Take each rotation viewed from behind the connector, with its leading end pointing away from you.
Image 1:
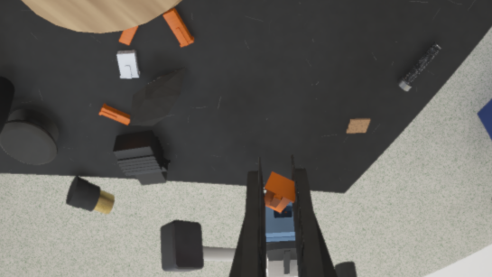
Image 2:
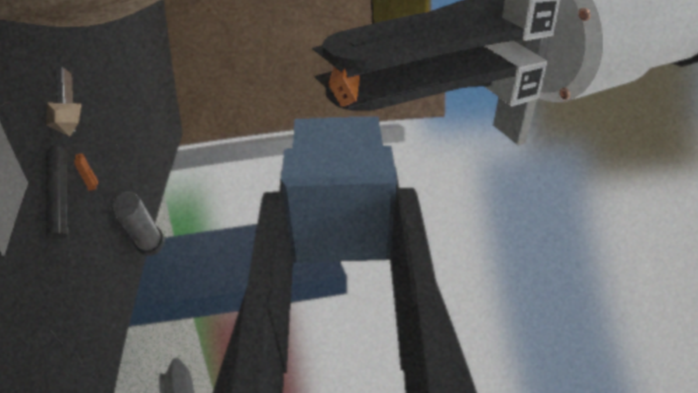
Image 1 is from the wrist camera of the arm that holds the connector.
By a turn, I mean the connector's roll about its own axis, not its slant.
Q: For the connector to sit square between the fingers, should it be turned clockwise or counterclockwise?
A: counterclockwise
